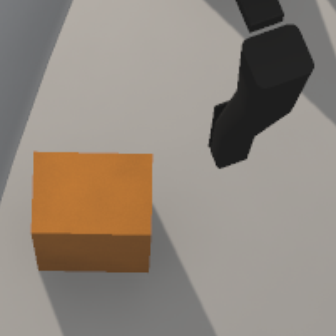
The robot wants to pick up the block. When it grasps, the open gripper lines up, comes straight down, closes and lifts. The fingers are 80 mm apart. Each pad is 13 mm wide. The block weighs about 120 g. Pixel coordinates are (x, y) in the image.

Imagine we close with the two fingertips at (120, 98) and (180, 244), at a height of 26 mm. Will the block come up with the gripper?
No.
